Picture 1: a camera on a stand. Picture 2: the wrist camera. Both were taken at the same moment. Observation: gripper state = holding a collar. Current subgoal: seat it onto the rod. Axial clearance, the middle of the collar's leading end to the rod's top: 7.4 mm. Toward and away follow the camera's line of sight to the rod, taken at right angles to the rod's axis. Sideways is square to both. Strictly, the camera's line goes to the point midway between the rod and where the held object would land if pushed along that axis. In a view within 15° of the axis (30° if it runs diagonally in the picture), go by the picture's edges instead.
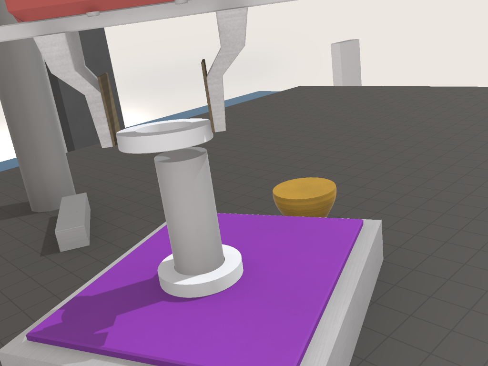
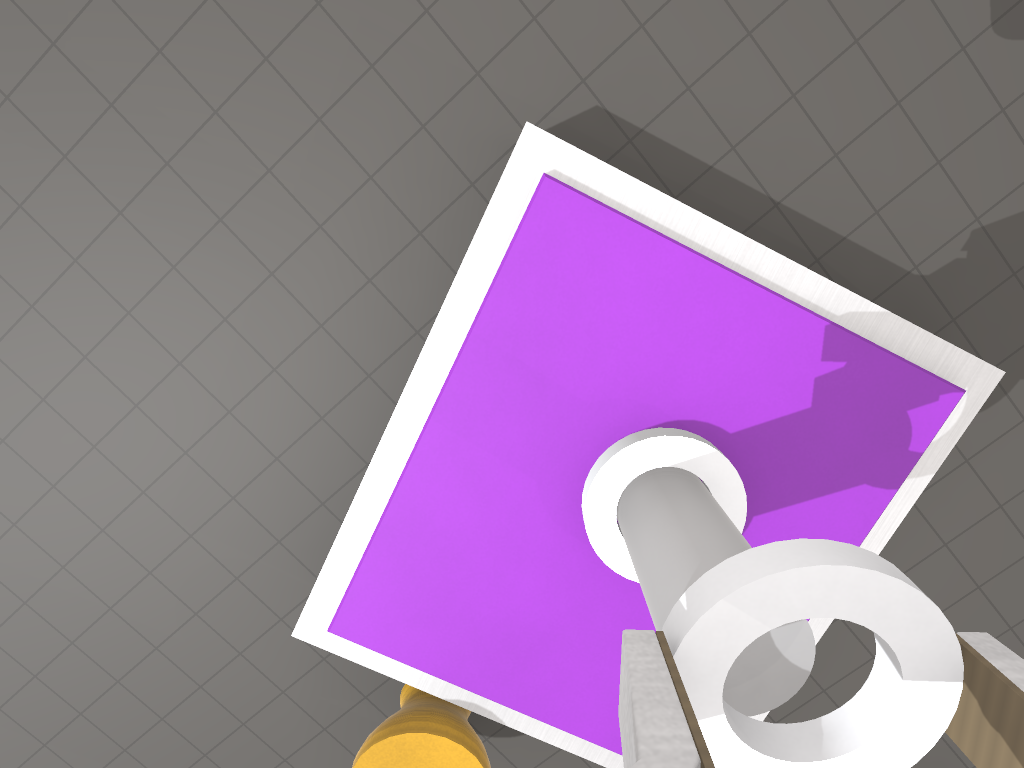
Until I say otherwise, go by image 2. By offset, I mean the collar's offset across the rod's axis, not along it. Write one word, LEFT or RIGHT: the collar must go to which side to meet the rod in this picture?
LEFT
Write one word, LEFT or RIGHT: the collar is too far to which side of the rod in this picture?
RIGHT
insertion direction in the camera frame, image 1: [0.13, 0.94, 0.32]
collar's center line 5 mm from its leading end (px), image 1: [164, 131]
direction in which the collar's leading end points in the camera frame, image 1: [0.11, 0.96, 0.27]
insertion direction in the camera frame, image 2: [0.01, -0.23, 0.97]
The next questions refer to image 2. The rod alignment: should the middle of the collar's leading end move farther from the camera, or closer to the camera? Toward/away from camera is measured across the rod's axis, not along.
farther
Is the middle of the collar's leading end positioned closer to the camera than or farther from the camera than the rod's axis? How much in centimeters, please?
closer, 0.23 cm
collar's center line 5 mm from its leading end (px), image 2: [805, 682]
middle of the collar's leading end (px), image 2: [791, 657]
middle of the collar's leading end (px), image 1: [166, 142]
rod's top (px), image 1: [180, 154]
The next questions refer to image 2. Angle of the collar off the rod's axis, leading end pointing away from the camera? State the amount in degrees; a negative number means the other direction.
-1.9
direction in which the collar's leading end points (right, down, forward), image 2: [0.03, -0.28, 0.96]
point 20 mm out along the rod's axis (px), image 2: [794, 754]
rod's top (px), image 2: [742, 656]
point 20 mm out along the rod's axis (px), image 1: [172, 111]
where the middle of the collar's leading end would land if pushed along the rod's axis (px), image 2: [772, 627]
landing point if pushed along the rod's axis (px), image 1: [169, 158]
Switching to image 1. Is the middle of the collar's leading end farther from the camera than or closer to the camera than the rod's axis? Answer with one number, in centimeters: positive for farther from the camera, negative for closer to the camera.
-0.48
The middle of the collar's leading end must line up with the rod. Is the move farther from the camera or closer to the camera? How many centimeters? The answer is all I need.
farther, 0.48 cm
